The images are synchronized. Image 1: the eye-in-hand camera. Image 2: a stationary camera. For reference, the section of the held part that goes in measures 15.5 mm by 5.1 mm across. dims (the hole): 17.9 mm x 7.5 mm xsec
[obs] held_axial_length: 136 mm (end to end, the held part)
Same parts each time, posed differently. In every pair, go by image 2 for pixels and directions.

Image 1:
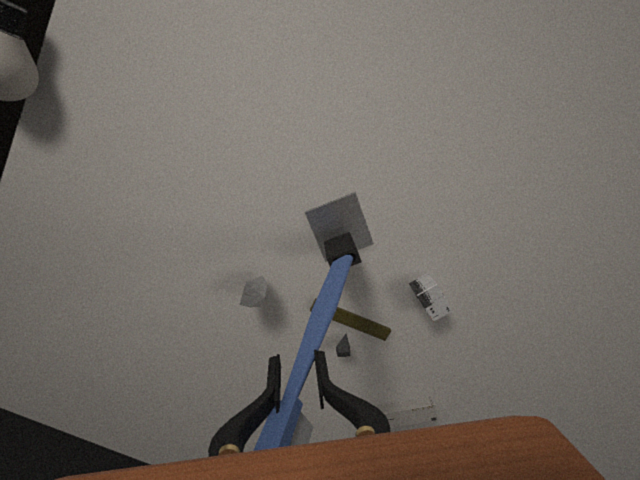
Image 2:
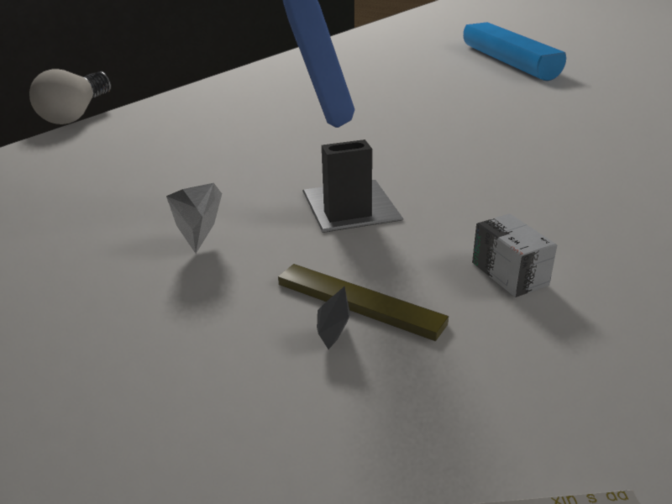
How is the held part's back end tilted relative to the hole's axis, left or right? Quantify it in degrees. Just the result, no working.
Left, 17°

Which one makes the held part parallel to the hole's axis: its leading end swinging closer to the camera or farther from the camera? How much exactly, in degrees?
Closer, 5°

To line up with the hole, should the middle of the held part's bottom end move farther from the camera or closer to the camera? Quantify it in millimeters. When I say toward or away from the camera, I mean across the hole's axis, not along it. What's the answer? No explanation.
Closer, 5.6 mm
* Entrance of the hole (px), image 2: [346, 146]
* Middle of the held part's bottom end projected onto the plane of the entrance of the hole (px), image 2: [344, 142]
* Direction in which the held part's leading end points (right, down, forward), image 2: [0.32, 0.75, 0.58]
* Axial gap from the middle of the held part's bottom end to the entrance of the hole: 10.0 mm

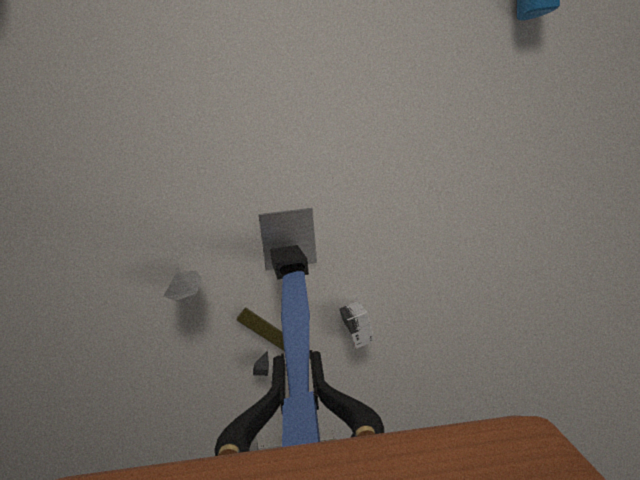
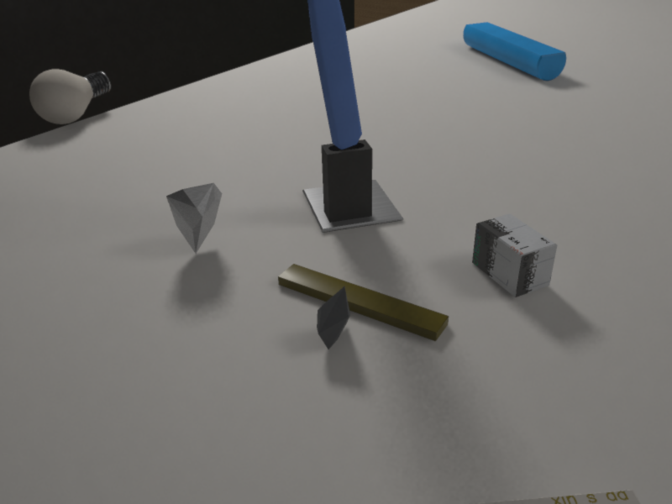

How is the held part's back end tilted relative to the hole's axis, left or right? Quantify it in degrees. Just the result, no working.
Left, 8°

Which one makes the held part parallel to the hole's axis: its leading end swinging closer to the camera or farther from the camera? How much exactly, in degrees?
Closer, 5°

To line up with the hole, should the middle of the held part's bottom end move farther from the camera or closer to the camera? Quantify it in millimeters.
Farther, 3.3 mm
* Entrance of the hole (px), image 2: [346, 146]
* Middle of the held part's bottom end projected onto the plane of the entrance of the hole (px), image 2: [348, 149]
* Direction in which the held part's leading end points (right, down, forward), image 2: [0.17, 0.78, 0.60]
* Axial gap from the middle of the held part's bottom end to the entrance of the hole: 2.0 mm
